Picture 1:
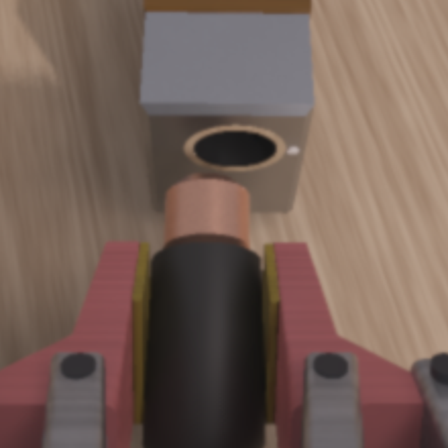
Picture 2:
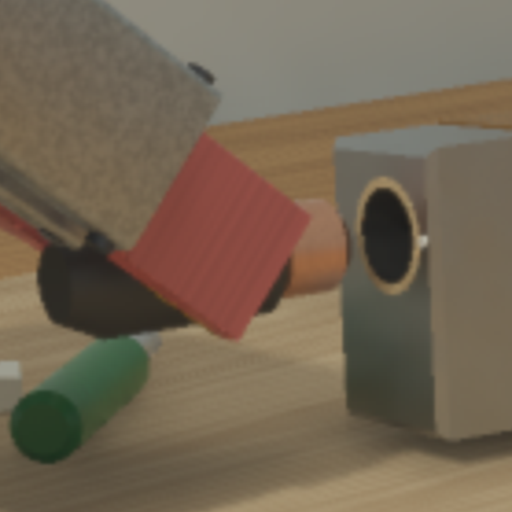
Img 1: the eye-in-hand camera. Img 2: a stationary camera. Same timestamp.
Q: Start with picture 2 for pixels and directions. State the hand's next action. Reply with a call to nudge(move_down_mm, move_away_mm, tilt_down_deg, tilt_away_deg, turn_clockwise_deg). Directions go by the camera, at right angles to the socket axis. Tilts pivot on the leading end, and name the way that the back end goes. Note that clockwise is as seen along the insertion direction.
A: nudge(0.0, -5.0, 0, 0, 0)
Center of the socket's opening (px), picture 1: (235,149)
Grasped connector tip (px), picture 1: (207,185)
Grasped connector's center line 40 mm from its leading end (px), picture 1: (204,428)
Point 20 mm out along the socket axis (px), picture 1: (235,256)
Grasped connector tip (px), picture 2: (334,243)
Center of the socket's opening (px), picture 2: (387,235)
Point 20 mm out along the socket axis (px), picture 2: (276,252)
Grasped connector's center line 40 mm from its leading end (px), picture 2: (108,277)
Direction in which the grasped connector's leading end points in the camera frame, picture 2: [0.93, -0.17, 0.34]
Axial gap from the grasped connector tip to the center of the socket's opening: 6.7 mm
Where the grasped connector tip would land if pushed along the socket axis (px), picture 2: (371,238)
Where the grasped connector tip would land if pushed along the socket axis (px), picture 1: (208,150)
